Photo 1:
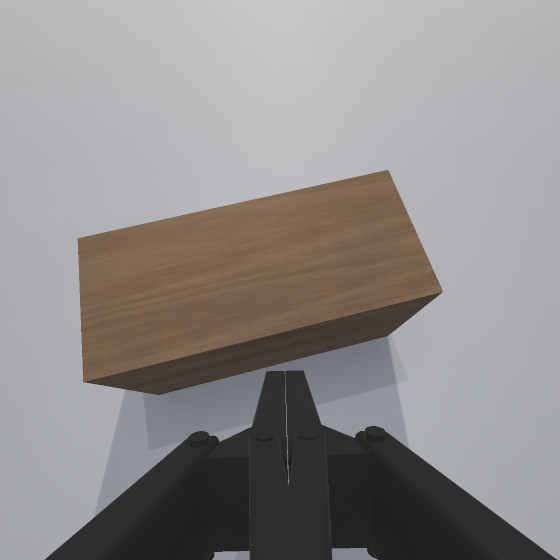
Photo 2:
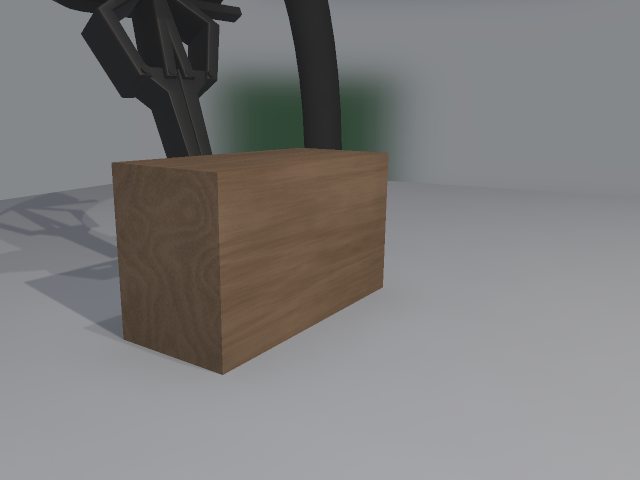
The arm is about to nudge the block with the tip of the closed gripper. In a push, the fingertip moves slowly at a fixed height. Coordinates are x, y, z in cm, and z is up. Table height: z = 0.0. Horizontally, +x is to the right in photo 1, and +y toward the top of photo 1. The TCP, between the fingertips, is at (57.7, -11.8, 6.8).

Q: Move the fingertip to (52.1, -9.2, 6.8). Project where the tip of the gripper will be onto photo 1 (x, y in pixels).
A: (148, 331)

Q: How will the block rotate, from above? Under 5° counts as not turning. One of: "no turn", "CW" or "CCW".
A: CW

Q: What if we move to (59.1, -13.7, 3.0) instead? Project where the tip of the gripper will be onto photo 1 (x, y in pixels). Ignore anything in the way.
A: (314, 446)

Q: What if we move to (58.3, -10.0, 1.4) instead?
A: (296, 367)

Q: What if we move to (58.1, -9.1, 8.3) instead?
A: (295, 320)

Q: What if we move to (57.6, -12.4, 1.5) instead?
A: (284, 414)

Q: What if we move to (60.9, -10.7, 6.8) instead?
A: (367, 369)

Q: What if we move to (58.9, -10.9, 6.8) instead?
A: (315, 372)
